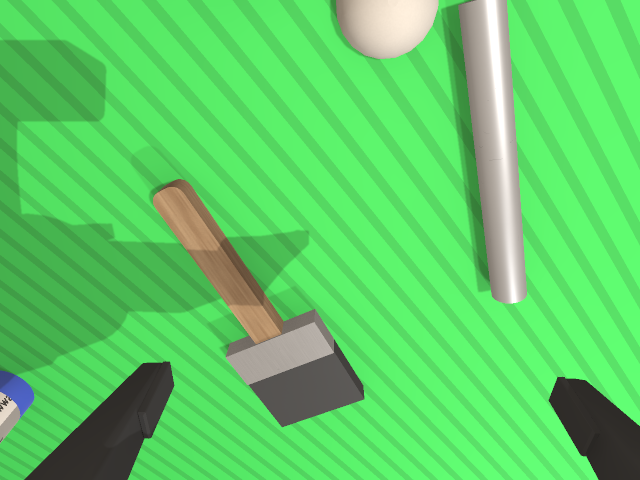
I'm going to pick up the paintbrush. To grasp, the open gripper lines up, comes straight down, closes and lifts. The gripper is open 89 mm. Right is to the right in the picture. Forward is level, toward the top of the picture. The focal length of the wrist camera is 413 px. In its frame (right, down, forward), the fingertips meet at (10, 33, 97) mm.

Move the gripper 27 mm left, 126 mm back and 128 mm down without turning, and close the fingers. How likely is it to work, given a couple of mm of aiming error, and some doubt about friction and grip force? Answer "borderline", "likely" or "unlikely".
likely

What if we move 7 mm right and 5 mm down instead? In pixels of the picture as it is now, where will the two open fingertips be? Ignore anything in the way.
(209, 358) and (572, 372)

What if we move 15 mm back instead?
(182, 416) and (537, 430)
